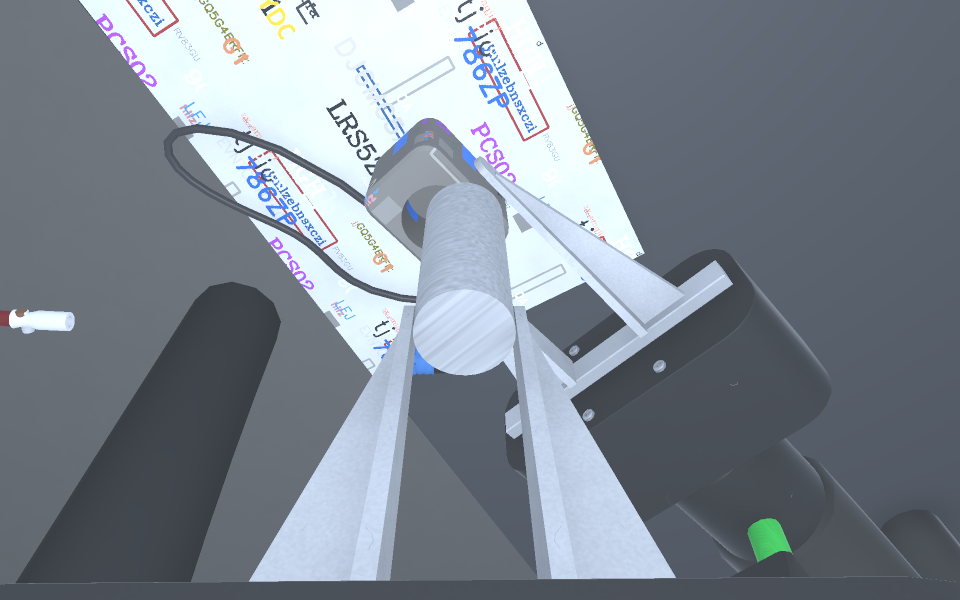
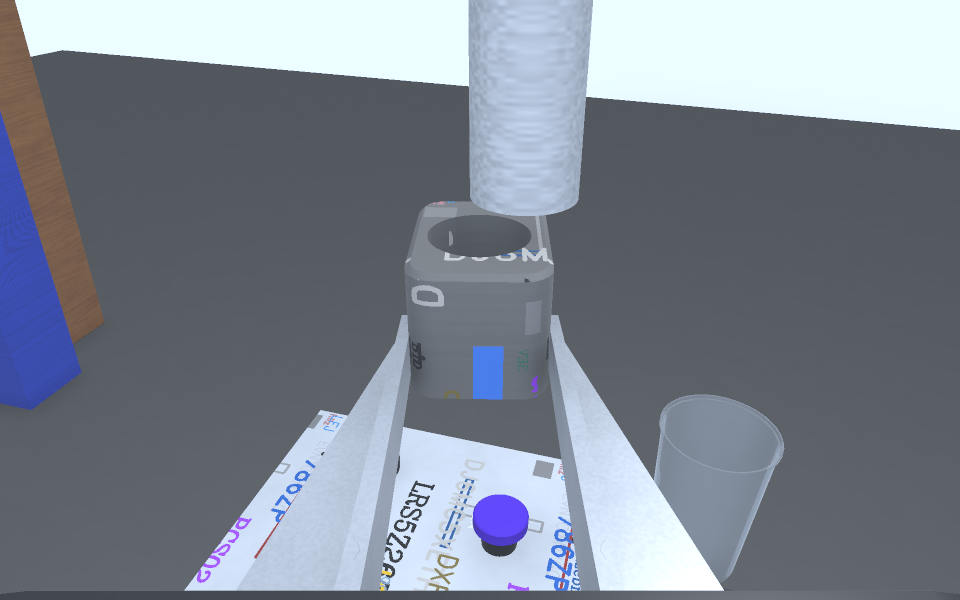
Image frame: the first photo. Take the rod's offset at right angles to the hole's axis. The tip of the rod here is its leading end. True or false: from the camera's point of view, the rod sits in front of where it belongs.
True
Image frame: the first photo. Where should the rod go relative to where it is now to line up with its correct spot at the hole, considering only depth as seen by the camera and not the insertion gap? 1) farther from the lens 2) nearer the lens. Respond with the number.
1
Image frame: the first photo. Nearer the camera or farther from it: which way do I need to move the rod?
Farther from it.
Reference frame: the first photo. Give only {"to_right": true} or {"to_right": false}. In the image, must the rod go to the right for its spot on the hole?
{"to_right": false}
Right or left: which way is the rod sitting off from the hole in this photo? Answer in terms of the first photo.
right
